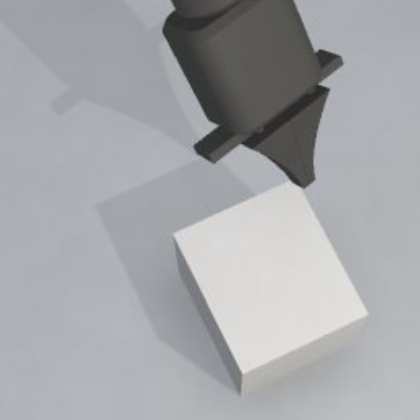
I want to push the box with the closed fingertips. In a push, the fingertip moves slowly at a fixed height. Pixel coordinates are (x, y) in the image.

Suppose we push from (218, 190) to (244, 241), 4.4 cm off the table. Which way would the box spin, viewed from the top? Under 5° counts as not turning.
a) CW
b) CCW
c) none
c

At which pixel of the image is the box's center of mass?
(266, 292)

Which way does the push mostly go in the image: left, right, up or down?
down
